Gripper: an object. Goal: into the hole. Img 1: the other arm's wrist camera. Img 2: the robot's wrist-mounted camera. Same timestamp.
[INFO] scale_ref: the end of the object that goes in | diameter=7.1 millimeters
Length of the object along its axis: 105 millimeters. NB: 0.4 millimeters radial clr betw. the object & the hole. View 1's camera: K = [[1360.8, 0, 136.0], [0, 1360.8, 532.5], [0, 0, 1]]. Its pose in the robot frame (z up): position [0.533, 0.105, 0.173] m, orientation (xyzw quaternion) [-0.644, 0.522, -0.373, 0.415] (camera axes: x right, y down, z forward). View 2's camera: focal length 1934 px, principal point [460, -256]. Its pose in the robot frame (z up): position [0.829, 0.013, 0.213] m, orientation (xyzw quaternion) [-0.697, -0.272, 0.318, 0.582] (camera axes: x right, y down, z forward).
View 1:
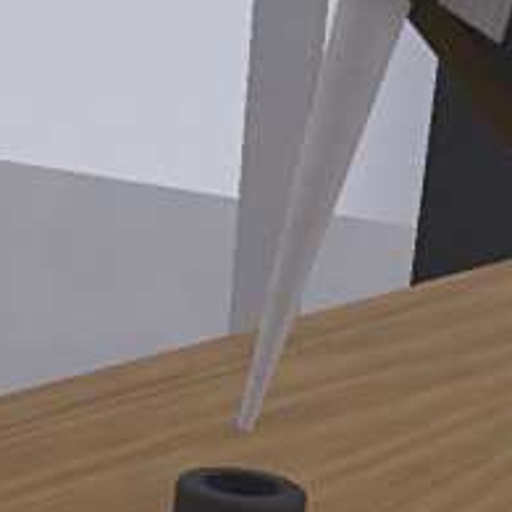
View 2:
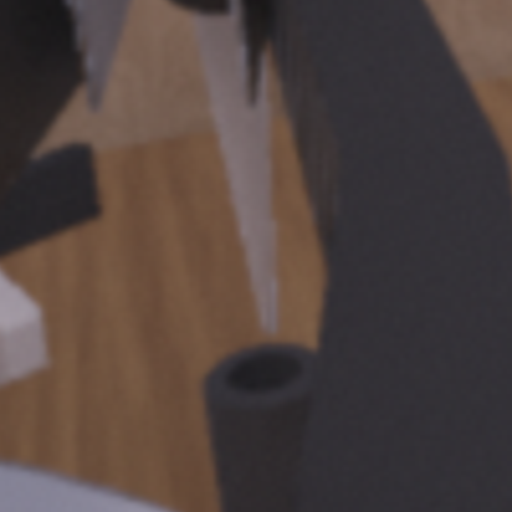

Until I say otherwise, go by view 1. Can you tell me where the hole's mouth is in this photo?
[241, 484]

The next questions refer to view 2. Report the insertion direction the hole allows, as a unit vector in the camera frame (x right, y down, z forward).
[0.11, 0.97, 0.20]

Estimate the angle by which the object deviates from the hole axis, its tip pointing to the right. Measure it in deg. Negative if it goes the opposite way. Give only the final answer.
0

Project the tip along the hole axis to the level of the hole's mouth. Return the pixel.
[276, 374]

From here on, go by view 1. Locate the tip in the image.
[243, 430]

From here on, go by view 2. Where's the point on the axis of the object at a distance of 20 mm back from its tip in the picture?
[250, 181]

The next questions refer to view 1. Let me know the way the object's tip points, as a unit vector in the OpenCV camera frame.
[-0.29, 0.95, 0.09]

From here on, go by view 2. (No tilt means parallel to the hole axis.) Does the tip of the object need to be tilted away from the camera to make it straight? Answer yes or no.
no

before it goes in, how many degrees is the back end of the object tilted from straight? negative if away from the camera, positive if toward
+17°

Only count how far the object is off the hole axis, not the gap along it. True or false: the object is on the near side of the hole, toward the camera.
True

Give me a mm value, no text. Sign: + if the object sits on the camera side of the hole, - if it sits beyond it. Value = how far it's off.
0.9

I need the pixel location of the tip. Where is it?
[270, 329]

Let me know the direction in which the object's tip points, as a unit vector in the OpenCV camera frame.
[0.05, 0.88, 0.47]

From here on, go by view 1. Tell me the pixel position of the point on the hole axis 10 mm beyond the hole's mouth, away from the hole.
[254, 387]

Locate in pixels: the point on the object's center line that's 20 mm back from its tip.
[303, 235]

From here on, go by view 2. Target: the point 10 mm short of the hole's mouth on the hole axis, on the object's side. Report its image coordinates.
[251, 285]

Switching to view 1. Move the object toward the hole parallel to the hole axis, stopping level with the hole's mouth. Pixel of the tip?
[237, 480]

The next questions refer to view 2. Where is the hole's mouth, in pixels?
[264, 372]
